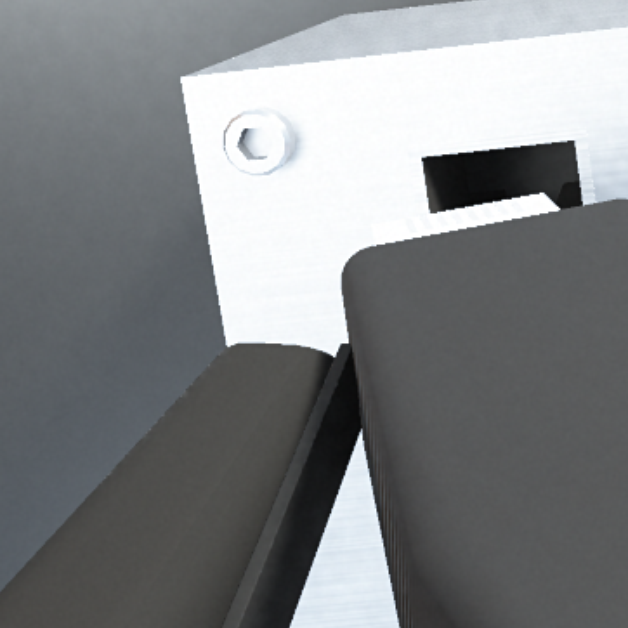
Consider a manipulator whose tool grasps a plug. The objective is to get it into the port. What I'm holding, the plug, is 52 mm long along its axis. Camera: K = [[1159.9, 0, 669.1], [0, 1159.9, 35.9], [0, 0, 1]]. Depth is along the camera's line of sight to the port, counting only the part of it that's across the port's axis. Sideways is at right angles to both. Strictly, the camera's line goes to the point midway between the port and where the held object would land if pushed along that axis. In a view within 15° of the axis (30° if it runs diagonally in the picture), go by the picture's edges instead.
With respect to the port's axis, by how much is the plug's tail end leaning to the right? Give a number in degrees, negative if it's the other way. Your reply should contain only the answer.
16
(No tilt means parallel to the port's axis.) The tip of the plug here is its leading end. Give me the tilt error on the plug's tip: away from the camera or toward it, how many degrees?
Away from the camera, 12°
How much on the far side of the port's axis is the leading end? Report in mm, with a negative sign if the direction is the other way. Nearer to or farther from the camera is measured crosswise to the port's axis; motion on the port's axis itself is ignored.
1.5
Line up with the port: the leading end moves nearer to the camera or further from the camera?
Nearer
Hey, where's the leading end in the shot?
(464, 254)
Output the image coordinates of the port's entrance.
(503, 192)
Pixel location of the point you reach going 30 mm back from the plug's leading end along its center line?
(578, 439)
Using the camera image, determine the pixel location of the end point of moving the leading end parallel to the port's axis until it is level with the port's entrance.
(492, 207)
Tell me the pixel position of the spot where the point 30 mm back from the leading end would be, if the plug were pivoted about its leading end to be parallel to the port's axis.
(331, 479)
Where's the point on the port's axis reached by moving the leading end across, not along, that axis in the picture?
(477, 238)
